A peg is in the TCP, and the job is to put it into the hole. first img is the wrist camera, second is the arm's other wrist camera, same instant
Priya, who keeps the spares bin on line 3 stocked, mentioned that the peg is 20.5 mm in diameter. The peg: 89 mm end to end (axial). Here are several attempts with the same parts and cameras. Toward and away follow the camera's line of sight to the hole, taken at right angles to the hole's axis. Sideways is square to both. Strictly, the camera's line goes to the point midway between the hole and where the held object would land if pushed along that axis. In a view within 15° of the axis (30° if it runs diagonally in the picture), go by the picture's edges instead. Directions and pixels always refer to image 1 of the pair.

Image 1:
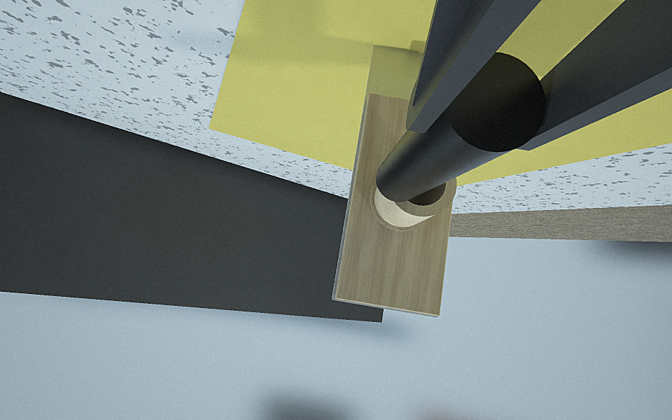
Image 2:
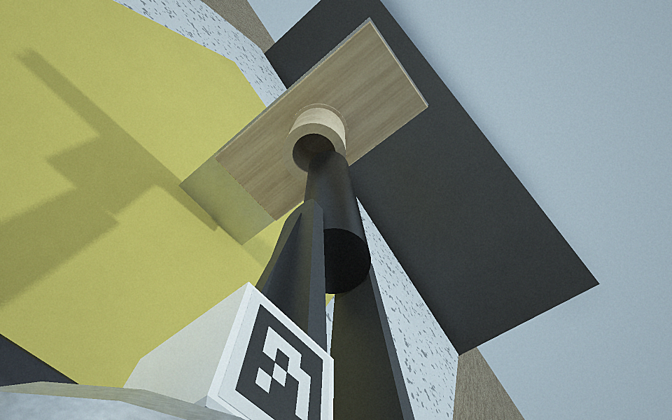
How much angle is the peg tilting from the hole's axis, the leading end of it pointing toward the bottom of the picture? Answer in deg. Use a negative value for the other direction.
-4
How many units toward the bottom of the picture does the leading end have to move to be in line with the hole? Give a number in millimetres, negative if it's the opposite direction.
+1
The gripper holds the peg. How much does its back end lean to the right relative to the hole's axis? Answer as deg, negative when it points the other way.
0
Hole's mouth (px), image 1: (422, 181)
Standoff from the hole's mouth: 1 mm

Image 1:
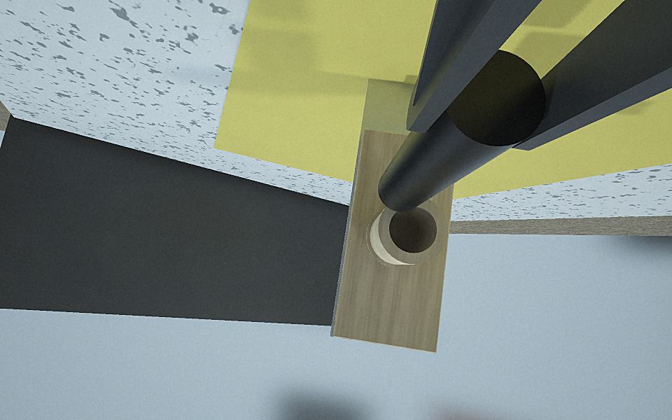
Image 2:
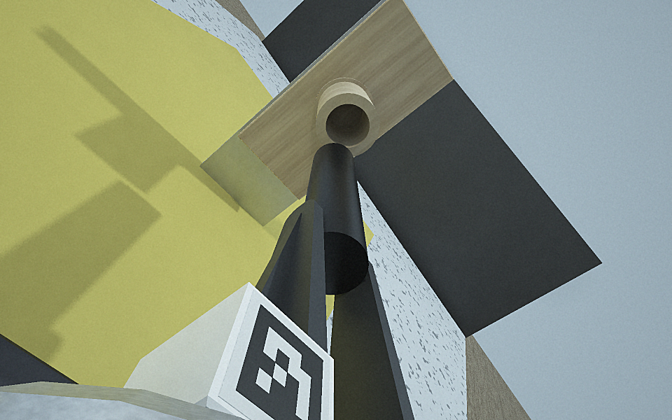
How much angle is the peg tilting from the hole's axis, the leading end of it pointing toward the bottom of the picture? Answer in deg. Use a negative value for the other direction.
0
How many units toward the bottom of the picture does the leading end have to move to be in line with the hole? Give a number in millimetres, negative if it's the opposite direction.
+17
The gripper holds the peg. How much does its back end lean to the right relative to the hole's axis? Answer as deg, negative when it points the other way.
+2
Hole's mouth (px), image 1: (413, 229)
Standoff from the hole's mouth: 6 mm

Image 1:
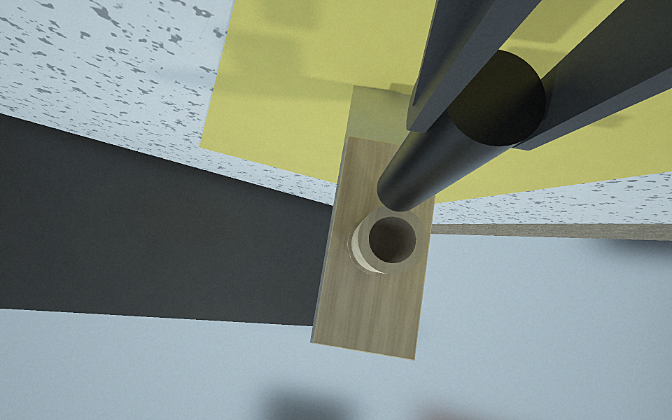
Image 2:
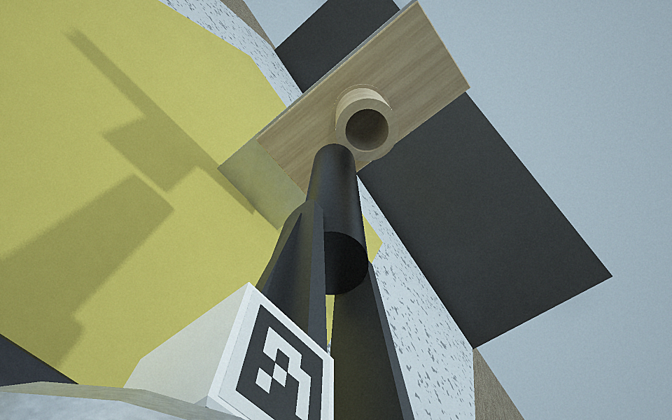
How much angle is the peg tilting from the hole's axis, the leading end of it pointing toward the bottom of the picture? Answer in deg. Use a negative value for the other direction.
0
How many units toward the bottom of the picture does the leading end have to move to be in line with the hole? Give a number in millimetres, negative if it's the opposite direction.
+22
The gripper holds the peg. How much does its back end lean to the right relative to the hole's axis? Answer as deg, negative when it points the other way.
0
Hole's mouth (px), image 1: (392, 239)
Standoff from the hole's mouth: 8 mm

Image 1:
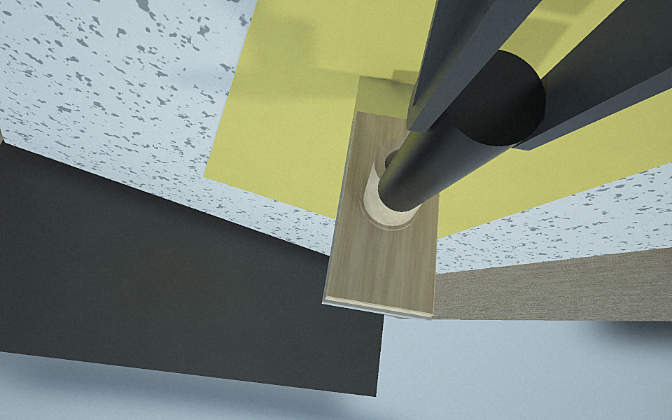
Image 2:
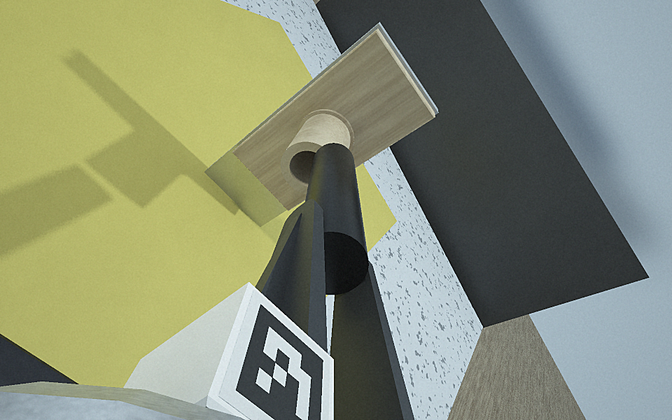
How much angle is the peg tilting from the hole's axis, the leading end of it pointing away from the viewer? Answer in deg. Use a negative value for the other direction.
+13
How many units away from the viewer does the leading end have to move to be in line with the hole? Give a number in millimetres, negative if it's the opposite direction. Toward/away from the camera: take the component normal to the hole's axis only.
+16
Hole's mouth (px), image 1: (407, 165)
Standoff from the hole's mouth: 5 mm

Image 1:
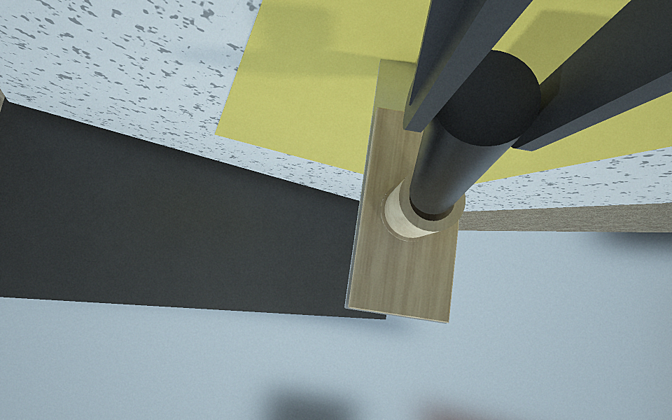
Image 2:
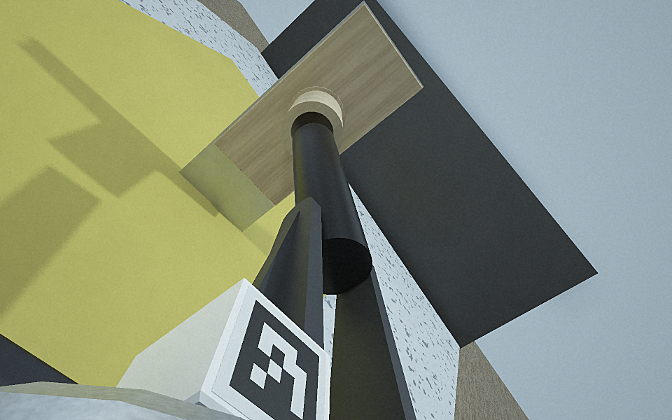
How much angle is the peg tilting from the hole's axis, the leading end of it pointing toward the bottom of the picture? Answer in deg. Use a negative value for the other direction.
+1
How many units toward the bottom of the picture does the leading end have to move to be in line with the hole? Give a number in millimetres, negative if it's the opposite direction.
+1
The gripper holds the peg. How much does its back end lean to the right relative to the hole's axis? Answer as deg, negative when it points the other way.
-10
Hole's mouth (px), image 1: (432, 198)
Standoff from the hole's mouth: 10 mm

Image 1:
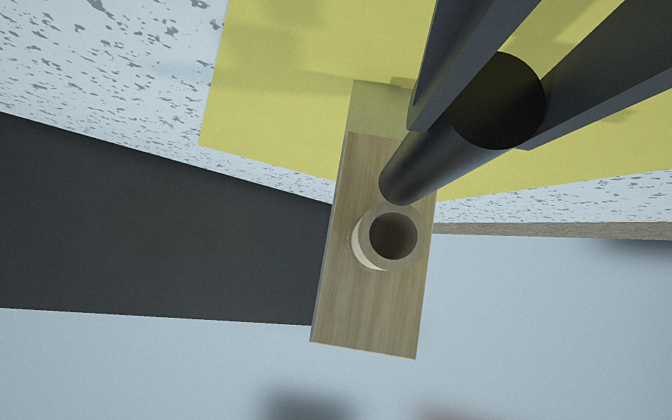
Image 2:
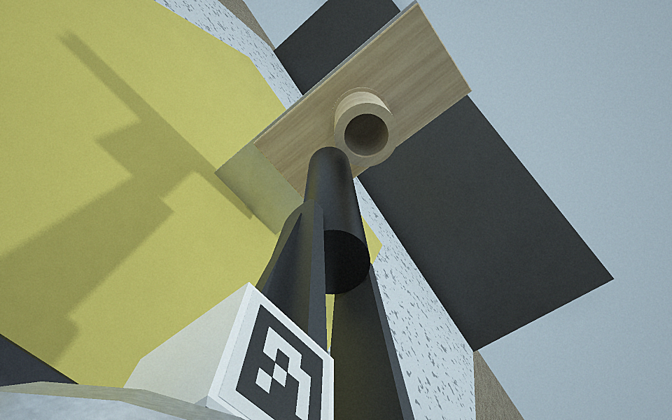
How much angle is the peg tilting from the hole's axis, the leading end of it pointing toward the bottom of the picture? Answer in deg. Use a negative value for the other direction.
-2
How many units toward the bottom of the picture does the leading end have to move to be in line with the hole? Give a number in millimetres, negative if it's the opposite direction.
+23
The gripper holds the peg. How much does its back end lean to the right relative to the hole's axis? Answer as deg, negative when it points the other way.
0
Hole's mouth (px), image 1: (393, 235)
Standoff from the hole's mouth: 3 mm
